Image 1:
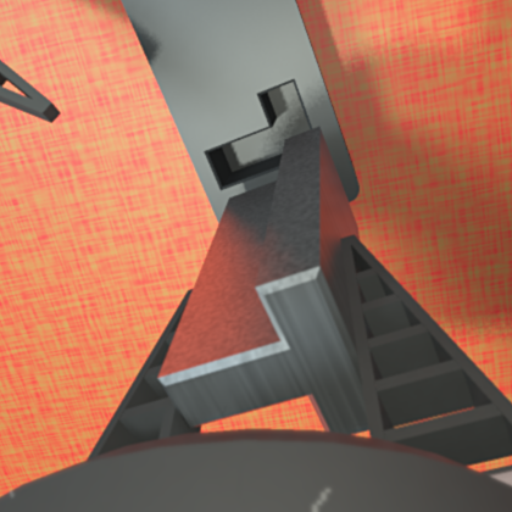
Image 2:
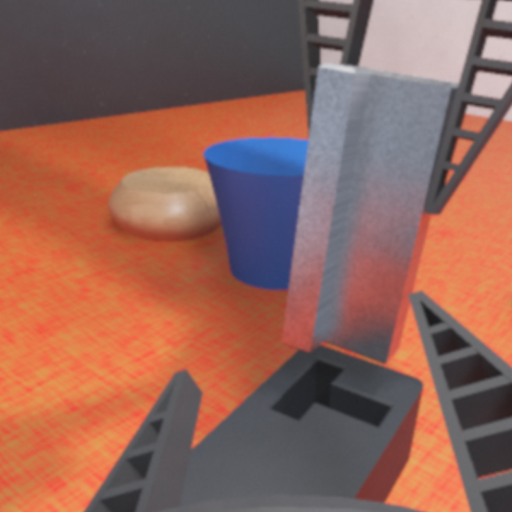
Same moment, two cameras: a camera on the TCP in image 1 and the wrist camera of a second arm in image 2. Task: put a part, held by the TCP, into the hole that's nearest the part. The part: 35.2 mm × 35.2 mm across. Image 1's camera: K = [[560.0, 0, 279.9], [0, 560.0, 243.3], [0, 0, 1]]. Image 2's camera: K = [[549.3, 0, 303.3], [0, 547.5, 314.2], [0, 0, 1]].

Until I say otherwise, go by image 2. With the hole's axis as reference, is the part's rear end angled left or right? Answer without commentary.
Right

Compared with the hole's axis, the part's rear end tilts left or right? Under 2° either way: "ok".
Right

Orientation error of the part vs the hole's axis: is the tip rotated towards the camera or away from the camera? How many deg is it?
Towards, 5°

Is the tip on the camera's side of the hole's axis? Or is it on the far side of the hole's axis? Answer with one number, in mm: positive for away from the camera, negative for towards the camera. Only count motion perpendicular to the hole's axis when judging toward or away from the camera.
14.5

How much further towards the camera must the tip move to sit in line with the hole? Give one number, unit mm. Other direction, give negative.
14.5

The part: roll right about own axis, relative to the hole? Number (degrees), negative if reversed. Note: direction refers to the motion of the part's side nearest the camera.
1

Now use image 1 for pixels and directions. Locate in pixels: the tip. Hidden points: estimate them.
[287, 195]

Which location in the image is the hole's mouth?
[262, 152]

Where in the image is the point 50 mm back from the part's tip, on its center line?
[276, 270]

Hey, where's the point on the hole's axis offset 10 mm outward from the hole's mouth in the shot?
[259, 158]

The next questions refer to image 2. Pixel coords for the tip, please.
[347, 342]

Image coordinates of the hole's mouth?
[338, 397]

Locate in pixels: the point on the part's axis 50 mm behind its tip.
[372, 209]

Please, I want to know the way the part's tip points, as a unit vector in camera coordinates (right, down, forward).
[-0.13, 0.89, 0.43]

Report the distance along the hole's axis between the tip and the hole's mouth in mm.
13.8 mm

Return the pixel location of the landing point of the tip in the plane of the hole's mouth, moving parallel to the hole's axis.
[343, 373]

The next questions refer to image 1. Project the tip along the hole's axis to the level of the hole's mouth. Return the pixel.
[289, 185]

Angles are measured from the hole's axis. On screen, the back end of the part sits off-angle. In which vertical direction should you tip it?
Up

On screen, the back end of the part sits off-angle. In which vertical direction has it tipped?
Down

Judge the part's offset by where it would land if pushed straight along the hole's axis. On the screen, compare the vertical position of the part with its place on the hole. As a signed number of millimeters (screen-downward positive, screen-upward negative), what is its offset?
+11.2 mm

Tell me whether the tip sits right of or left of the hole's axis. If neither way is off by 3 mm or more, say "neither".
Right

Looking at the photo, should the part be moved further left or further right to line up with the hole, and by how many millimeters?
Further left, 9.2 mm
